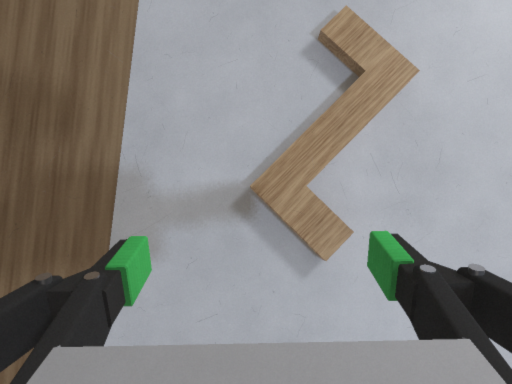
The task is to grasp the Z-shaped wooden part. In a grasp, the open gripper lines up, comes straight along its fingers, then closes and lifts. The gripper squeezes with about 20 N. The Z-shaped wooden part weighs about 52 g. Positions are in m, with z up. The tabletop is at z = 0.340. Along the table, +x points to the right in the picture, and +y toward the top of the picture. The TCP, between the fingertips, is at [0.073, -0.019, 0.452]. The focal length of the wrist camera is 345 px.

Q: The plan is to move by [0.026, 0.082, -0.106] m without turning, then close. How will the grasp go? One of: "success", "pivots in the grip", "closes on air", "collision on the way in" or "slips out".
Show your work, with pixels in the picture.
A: Open fingertips: [233, 134] and [353, 131]
Their height above the table: 0.006 m
Way in: a finger hits the Z-shaped wooden part at [357, 133].
Answer: collision on the way in

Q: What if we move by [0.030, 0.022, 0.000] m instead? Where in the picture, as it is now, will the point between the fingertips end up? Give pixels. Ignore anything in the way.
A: [331, 197]

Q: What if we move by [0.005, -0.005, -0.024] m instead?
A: [270, 260]

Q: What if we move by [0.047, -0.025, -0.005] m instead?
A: [372, 310]

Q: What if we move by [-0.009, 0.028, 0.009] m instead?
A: [236, 181]
